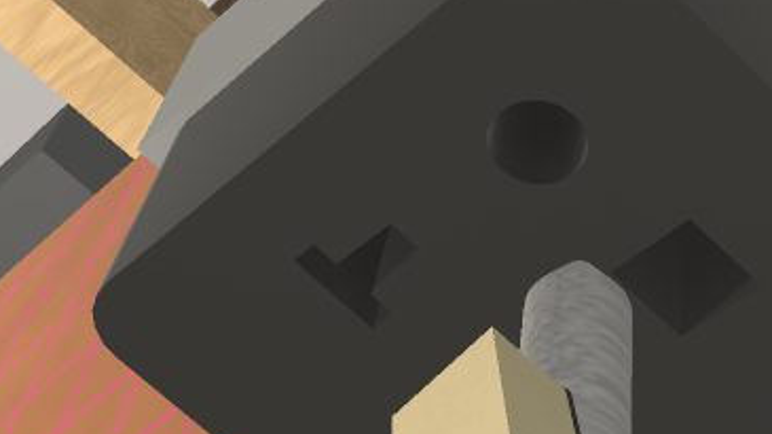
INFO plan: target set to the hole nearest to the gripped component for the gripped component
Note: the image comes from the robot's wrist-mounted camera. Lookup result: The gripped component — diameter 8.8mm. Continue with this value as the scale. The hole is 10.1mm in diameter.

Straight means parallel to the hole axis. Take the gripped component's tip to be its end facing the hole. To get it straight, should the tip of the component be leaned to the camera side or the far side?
Lean it 3° to the camera side.

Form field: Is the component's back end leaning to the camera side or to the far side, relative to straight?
The back end leans 3° to the camera side.

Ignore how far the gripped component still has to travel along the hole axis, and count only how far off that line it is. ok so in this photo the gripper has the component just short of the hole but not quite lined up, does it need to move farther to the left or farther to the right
farther to the left

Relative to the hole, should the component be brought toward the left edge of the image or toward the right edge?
It should be brought toward the left edge.

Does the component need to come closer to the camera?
No.
